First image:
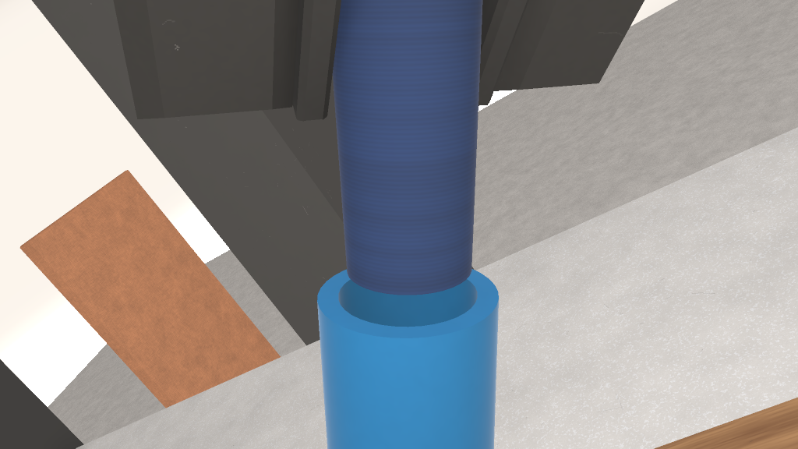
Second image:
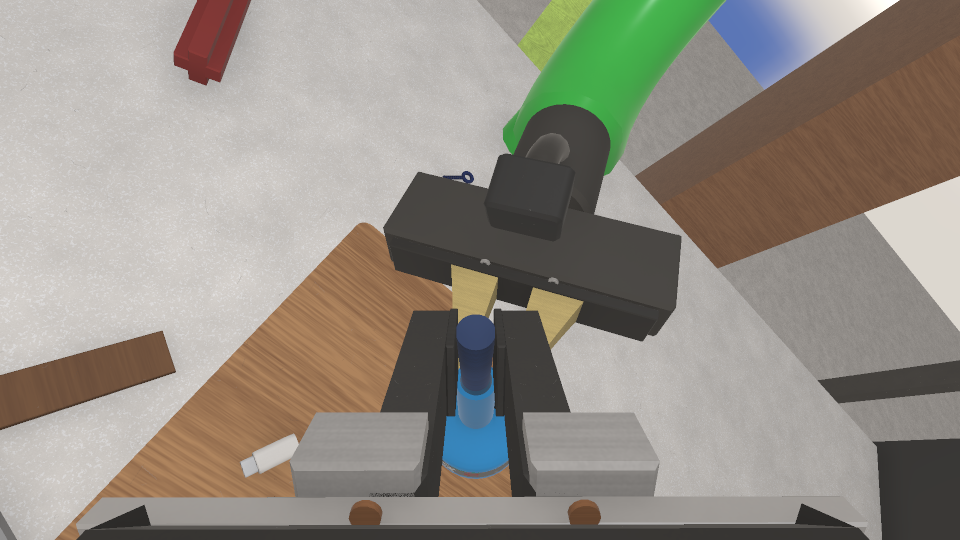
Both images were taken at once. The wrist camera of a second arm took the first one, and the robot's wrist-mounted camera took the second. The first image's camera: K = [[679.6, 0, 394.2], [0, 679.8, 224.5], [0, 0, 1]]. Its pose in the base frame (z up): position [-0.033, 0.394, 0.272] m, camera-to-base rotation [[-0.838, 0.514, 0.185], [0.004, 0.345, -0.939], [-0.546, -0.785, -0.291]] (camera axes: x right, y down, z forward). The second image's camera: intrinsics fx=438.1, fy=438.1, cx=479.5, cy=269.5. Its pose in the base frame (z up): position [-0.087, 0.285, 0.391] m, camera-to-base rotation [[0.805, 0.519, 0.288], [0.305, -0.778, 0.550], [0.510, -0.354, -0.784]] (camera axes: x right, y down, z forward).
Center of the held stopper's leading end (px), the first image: (409, 267)
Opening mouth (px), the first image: (407, 293)
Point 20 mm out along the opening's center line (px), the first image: (403, 52)
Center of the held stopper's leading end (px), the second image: (475, 377)
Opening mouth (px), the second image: (476, 379)
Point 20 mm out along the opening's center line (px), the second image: (476, 357)
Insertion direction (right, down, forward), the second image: [-0.01, 0.57, 0.82]
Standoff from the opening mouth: 2 mm
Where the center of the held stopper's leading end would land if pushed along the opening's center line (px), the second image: (475, 379)
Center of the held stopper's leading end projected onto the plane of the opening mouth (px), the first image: (409, 292)
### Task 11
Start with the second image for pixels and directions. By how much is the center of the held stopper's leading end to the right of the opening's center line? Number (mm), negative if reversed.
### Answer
0
